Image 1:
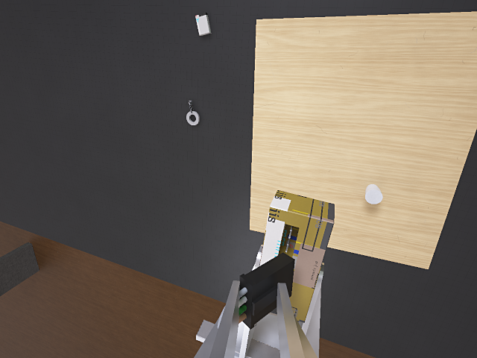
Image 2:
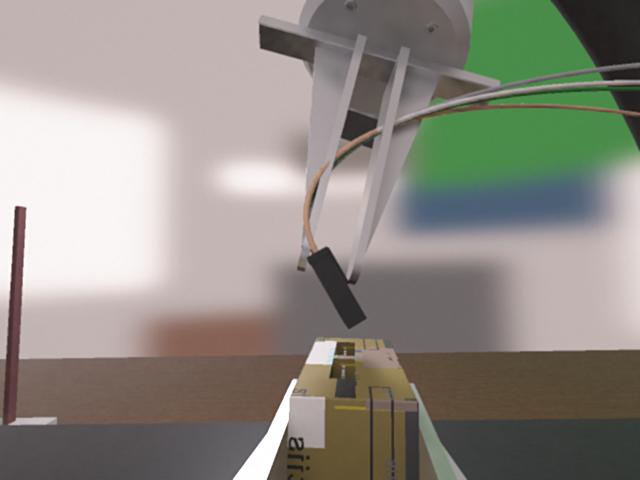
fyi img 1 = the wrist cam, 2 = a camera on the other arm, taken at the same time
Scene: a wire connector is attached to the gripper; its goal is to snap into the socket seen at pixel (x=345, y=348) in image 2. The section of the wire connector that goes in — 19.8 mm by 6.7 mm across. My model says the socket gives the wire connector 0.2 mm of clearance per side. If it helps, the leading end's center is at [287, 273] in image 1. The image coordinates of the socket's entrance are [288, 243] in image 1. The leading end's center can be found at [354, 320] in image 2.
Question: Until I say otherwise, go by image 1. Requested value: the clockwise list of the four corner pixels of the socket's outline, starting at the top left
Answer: [284, 223], [299, 227], [291, 261], [277, 257]

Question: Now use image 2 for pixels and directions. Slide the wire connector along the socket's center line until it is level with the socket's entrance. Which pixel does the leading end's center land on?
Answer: [354, 354]

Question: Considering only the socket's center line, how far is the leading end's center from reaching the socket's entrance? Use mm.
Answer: 11.1 mm

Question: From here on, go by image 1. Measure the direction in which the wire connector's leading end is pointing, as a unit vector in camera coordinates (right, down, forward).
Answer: [0.75, -0.20, 0.63]

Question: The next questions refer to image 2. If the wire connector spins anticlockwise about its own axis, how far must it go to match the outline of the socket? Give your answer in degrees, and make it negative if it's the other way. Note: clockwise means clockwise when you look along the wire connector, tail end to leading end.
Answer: -7

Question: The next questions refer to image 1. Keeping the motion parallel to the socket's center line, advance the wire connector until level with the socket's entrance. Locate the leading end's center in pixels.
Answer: [291, 258]

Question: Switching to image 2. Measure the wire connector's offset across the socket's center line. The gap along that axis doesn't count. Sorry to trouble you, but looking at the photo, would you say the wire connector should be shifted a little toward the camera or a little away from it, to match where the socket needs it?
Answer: away

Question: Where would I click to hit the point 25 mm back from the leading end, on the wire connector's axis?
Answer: [317, 256]

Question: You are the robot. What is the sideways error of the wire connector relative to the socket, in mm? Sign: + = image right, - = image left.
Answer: +3.1 mm

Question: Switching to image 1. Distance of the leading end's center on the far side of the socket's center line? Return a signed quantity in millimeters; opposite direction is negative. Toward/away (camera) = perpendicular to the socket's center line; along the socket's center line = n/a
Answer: 8.1

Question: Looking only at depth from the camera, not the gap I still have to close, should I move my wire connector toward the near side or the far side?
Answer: Toward the near side.
